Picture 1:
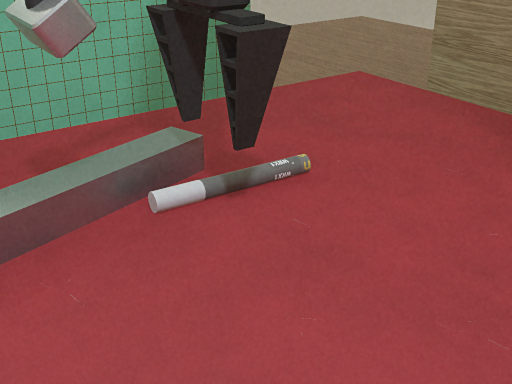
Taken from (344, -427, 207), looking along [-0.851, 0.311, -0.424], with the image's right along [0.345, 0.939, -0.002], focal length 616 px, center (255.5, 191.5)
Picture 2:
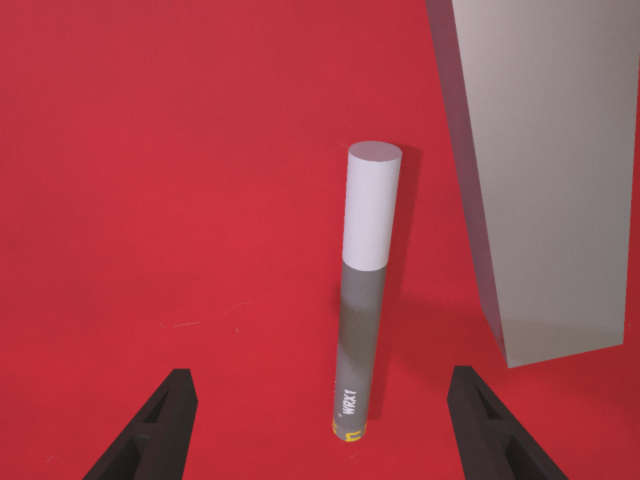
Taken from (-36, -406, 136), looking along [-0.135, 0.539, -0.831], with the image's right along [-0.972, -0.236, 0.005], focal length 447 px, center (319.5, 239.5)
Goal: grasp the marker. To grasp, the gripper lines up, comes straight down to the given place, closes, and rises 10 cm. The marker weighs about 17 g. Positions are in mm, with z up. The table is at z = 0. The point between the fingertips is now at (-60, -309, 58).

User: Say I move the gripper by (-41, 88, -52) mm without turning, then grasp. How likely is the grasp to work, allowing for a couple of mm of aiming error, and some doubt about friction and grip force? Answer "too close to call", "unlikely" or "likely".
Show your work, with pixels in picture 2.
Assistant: Open fingertips: (289, 425) and (432, 424)
Their height above the table: 6 mm
Way in: clear.
The fingers overlap it by 10 mm from their tips.
Width at the pads: 15 mm
Once gripped, the pads press on it head-on.
Weight: about 17 g
Center of mass: (359, 318), 69 mm horizontally from the middle of where it's gripped
The pads can hold that.
Answer: likely

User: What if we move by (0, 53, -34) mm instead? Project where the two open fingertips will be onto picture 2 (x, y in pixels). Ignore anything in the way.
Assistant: (202, 399) and (376, 397)

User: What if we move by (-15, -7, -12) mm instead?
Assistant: (260, 343) and (499, 341)
